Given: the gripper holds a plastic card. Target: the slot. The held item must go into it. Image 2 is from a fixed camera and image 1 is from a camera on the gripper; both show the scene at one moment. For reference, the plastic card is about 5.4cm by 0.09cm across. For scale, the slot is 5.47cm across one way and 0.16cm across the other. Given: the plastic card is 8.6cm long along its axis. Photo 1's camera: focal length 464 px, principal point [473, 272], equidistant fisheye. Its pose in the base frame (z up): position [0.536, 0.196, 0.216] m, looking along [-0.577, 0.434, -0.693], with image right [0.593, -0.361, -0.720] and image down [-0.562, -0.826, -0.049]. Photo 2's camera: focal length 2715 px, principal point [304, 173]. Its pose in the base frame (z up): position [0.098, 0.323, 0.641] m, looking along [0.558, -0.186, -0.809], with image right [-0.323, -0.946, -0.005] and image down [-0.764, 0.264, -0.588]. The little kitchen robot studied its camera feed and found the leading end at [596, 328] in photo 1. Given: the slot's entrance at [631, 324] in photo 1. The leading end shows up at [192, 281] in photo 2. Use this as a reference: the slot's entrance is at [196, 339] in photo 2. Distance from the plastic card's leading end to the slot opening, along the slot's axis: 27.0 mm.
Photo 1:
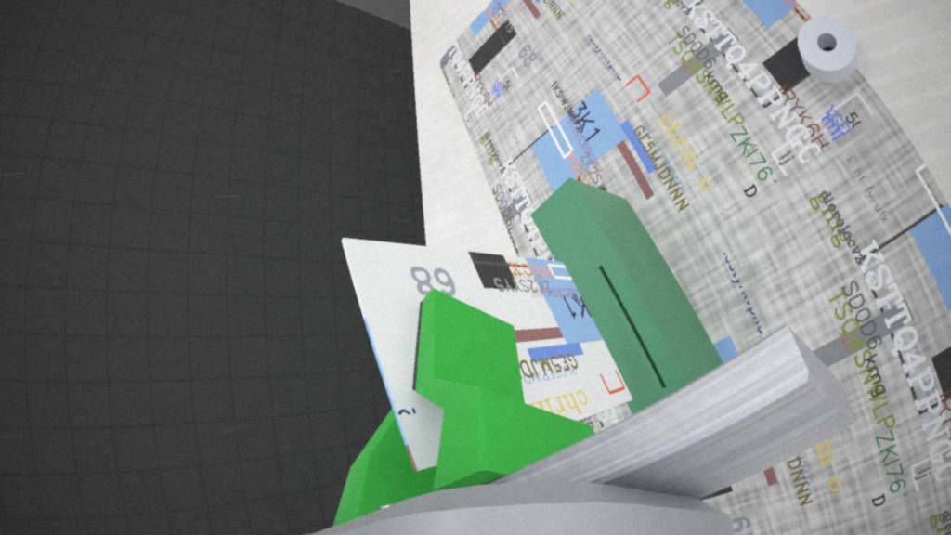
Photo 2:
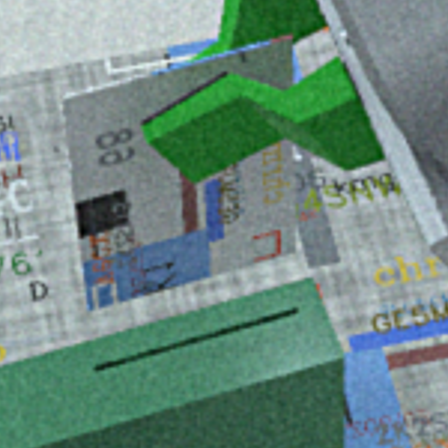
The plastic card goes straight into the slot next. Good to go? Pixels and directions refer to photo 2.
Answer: Yes. It's lined up and straight, so guide it straight in.
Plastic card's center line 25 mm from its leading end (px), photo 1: [552, 332]
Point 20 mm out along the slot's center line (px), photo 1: [606, 327]
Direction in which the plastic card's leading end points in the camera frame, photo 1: [0.72, 0.05, 0.69]
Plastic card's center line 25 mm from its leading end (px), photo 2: [188, 223]
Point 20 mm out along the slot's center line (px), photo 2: [193, 296]
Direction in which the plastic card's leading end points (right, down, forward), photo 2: [0.01, 0.59, 0.81]
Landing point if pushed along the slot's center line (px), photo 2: [196, 339]
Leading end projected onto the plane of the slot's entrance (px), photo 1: [631, 324]
